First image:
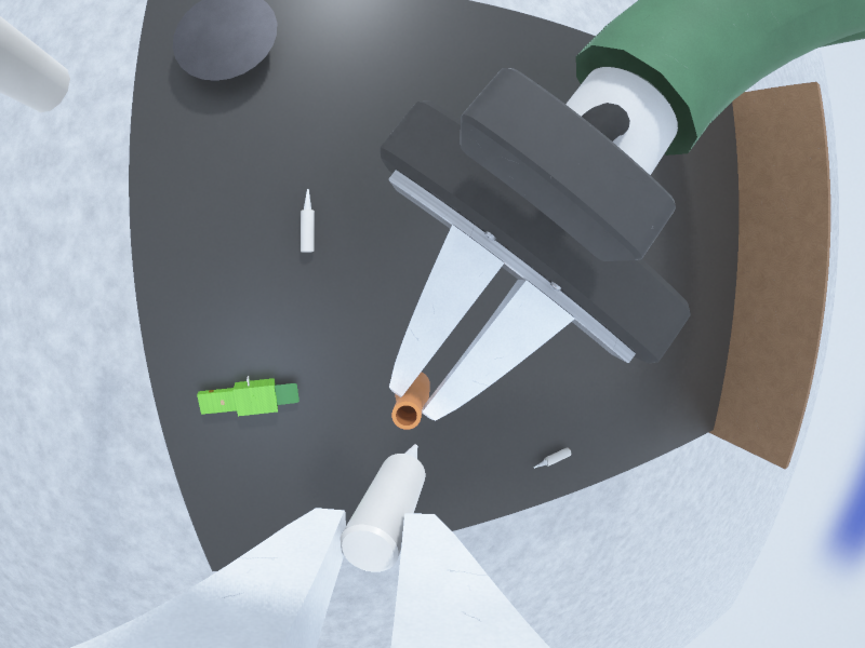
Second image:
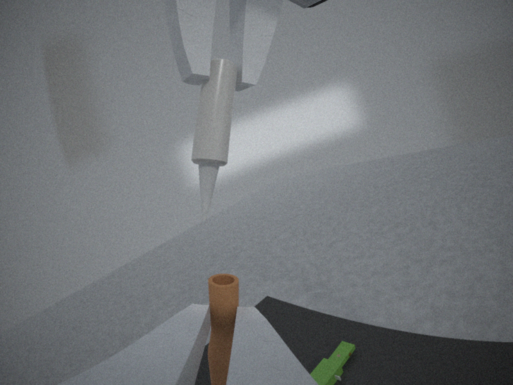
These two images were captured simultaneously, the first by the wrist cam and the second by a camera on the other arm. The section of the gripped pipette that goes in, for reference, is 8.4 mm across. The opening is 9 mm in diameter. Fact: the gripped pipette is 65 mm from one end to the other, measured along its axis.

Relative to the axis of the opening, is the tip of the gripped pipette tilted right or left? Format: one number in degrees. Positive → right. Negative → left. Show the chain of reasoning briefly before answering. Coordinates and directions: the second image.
Tip at (204,220)
50 mm back along its center line: (216,96)
If it were straight, that would be at (207,90)
The difference has a component of 9.7 px right
At about 2.51 px/mm, that's 9.7 / 2.51 = 3.9 mm
Its rear end leans asin(3.9 / 50) = 4° that way, so its tip points left
Answer: -4
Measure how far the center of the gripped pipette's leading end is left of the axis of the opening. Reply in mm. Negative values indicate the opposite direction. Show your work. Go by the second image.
Tip at (204,220), opening at (223,279)
Gap along the axis ≈ 24.2 mm
Pushed straight in, it lands at (206,277)
Its miss has a component of 17.0 px left
Scale that way ≈ 2.45 px/mm
Offset = 17.0 / 2.45 = 6.9 mm
Answer: 6.9
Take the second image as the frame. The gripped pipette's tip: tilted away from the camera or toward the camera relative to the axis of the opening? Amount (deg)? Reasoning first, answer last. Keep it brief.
Tip at (204,220)
50 mm back along its center line: (216,96)
If it were straight, that would be at (207,90)
The difference has a component of 4.2 px away from the camera
At about 0.72 px/mm, that's 4.2 / 0.72 = 5.8 mm
Its rear end leans asin(5.8 / 50) = 7° that way, so its tip points toward the camera
Answer: Toward, 7 deg
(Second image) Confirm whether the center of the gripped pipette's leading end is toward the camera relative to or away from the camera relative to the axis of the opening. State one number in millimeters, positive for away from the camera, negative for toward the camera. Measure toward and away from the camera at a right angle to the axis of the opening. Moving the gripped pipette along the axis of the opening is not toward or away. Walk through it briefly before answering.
The second image: tip at (204,220), opening at (223,279)
The first image: tip at (415,446), opening at (406,415)
Let g be the gap along the axis, d the offset away from the second image's camera, and s the offset to the right in the second image
s ≈ -6.9 mm
In the second image it looks 22.7 mm out along the axis: 0.89 g + 0.45 d + 0.02 s = 22.7
In the first image it looks 10.2 mm out along the axis: 0.27 g + 0.94 d - 0.19 s = 10.2
Solving: g = 24.4 mm, d = 2.4 mm
Answer: 2.4
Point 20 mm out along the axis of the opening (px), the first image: (402,429)
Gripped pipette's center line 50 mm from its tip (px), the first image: (382,518)
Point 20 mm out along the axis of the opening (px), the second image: (222,232)
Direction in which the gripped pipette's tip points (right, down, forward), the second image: [-0.08, 1.00, -0.03]
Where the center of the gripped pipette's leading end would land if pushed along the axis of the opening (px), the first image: (418,428)
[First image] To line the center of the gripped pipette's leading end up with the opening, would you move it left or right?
Left
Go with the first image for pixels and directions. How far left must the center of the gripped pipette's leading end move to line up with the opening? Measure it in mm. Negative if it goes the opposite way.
6.0
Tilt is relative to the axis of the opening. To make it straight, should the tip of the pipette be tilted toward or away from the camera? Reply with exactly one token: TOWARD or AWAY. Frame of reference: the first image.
AWAY
